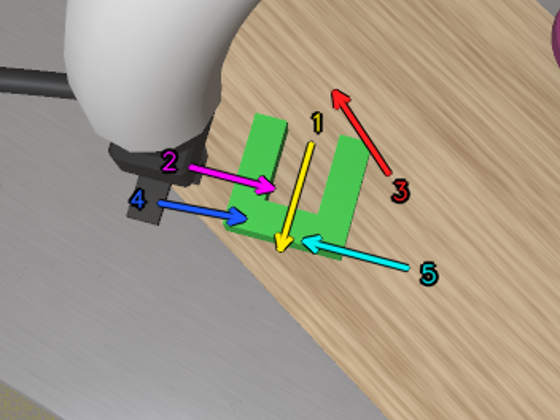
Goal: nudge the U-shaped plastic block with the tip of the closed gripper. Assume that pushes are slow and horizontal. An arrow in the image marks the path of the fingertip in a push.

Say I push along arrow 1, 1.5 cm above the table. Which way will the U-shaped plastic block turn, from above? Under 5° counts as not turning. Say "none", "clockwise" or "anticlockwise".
none
